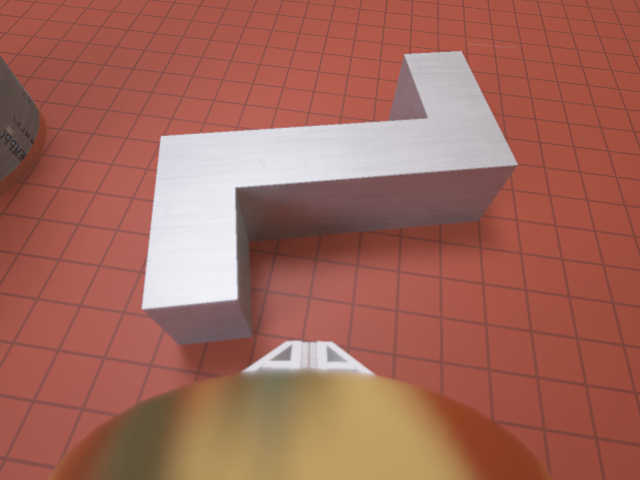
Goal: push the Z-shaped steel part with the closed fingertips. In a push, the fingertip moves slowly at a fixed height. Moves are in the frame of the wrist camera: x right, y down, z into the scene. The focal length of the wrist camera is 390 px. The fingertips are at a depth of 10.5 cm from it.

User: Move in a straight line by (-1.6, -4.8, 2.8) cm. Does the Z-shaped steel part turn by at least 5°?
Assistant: Yes.
